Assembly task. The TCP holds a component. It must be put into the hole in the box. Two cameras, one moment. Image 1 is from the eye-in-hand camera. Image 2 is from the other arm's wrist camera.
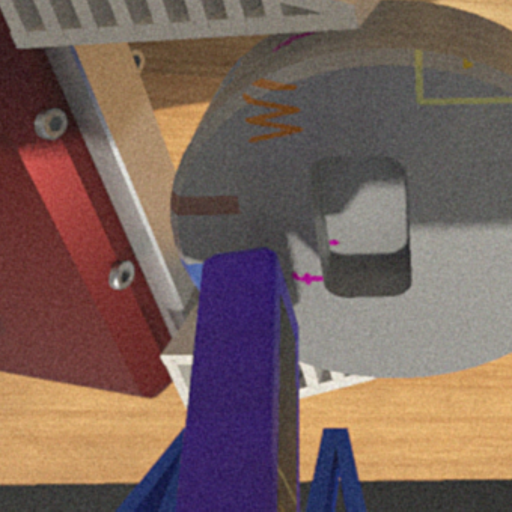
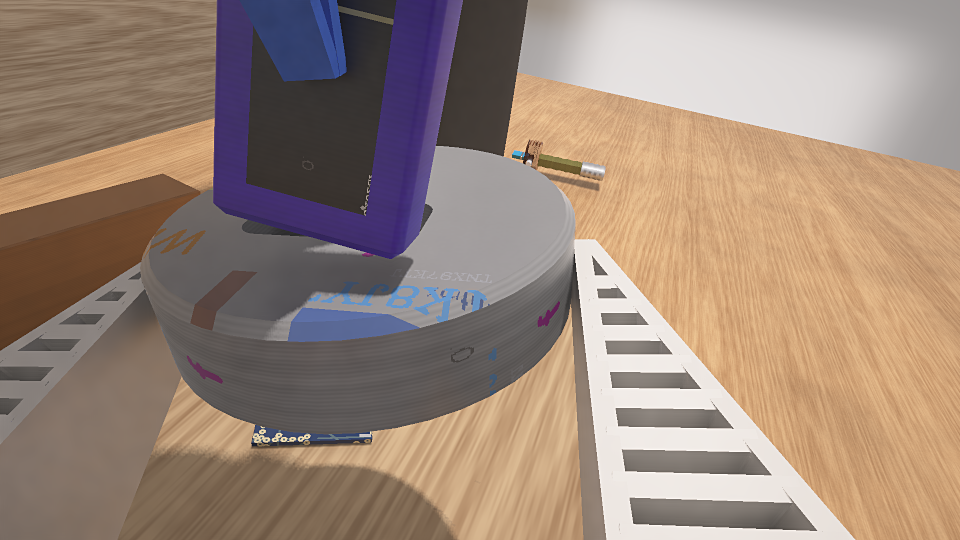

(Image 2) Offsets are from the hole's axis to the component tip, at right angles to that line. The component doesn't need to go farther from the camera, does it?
Yes, it does.
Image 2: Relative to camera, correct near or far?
Far
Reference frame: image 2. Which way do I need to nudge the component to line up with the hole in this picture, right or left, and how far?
Right, 3 mm
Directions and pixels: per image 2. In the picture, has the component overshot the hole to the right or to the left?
It has overshot to the left.
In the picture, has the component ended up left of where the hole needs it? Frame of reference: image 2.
Yes
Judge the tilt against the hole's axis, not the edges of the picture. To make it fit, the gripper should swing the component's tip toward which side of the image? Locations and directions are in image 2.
Right
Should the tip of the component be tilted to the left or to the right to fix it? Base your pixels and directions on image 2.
The tip should be tilted to the right.
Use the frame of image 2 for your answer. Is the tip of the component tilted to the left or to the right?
The tip is tilted to the left.
